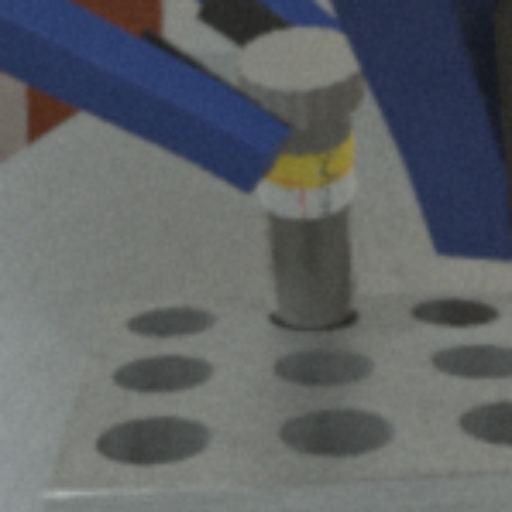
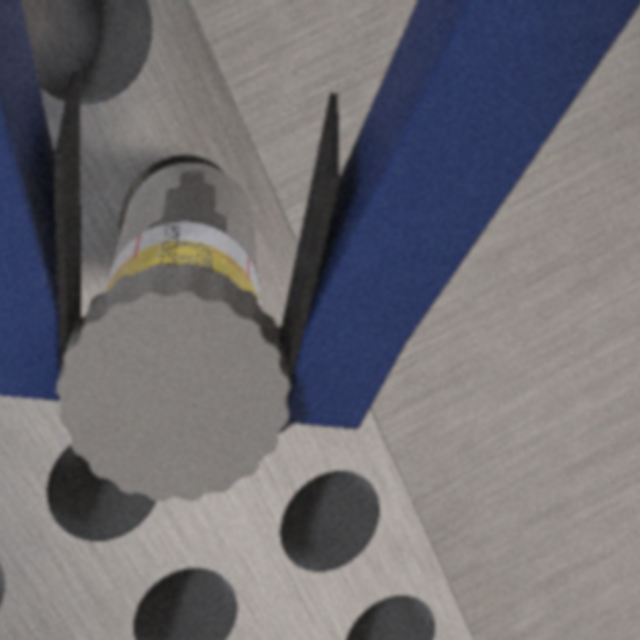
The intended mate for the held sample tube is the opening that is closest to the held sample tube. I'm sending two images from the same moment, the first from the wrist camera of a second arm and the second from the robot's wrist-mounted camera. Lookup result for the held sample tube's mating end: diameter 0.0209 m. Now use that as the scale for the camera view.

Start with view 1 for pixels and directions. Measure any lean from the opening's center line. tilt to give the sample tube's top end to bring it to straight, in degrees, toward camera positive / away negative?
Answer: -23.6°

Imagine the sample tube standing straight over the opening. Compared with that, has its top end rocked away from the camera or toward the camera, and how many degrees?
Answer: Toward the camera, 23.6 degrees.
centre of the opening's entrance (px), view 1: [314, 316]
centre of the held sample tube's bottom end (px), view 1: [314, 300]
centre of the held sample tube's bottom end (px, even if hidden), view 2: [189, 226]
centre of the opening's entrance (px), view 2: [181, 222]
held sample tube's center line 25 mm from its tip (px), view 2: [184, 279]
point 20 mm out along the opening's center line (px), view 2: [228, 244]
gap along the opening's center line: 4 mm
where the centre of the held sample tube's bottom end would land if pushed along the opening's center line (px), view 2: [181, 222]
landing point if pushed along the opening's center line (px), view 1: [314, 316]

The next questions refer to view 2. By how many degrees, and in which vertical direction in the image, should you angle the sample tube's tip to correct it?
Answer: 16.2° down
